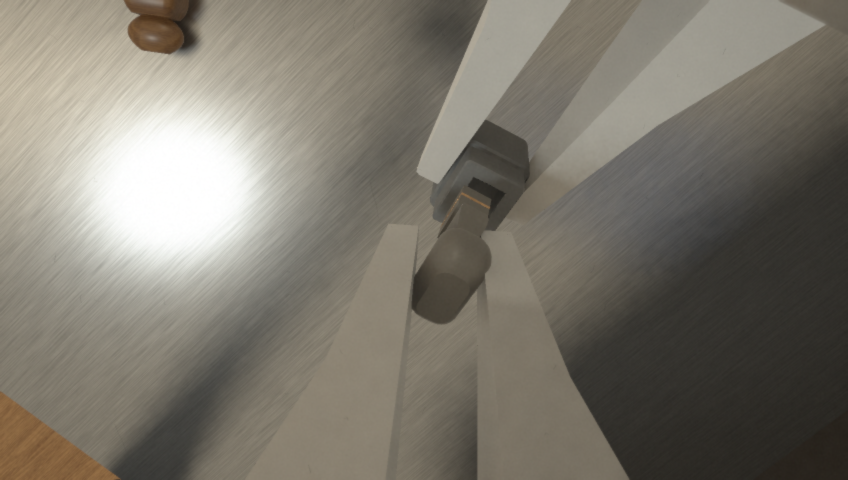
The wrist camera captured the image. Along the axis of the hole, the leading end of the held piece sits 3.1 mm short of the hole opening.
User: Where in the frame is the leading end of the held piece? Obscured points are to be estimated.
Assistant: x=467, y=207
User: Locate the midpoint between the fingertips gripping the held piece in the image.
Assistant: x=448, y=236
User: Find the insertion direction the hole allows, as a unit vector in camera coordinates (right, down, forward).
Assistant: [0.12, -0.59, 0.80]
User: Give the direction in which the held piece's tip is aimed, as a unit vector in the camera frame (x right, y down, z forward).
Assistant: [0.20, -0.55, 0.81]
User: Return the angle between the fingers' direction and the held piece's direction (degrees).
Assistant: 9
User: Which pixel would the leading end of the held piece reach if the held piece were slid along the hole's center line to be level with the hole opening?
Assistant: x=468, y=200
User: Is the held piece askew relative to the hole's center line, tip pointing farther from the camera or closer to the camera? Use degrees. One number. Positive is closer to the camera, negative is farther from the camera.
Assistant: -2
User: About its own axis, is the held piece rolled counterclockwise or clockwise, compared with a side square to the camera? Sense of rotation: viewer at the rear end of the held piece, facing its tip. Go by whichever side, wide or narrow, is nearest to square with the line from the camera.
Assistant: clockwise
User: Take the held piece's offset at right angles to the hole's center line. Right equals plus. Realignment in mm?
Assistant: 2.3 mm
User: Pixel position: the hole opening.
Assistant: x=477, y=204
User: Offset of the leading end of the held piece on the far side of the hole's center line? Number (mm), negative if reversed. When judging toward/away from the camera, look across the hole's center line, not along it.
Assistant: -0.8
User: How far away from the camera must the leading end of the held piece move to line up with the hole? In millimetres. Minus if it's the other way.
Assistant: +0.8
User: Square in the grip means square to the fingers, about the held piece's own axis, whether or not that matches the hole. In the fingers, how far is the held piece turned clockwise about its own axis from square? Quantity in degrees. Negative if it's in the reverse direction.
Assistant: +23
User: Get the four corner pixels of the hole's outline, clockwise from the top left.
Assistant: x=473, y=177, x=505, y=193, x=480, y=229, x=449, y=214
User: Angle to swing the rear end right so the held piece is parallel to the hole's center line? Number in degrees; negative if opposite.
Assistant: +5
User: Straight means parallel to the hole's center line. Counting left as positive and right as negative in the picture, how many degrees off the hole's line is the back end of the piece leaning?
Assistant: 5°
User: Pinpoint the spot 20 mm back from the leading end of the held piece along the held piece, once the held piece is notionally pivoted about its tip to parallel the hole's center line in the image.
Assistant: x=462, y=258
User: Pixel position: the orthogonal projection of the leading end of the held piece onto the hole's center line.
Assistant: x=476, y=211
